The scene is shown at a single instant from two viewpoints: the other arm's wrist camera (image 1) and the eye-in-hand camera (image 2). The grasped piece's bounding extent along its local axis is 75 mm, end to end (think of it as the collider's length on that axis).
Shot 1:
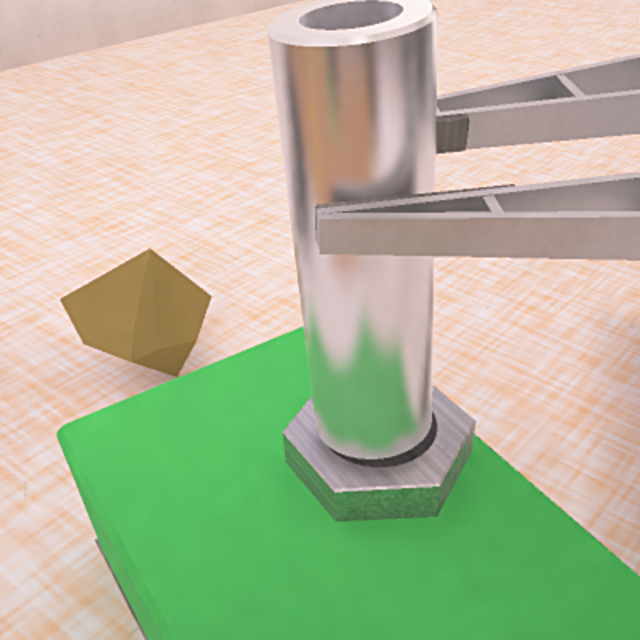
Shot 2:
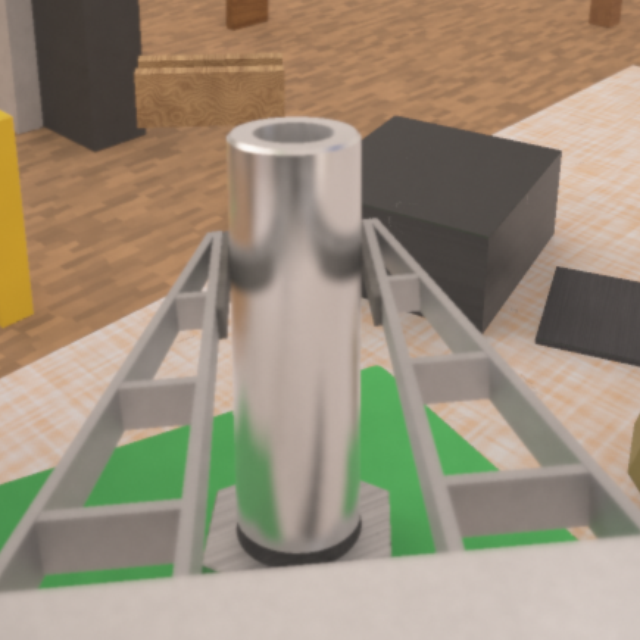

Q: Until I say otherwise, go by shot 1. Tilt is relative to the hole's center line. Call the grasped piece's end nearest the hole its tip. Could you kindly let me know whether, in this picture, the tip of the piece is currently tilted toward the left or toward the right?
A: The tip is tilted toward the right.
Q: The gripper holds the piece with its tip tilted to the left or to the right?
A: The tip is tilted to the right.
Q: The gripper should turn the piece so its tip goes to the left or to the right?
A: So the tip goes to the left.
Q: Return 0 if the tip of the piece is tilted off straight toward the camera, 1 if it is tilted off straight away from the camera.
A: 0
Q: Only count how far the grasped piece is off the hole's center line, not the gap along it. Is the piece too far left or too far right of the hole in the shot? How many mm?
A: Left, 1.2 mm
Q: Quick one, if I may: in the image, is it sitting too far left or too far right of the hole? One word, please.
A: left
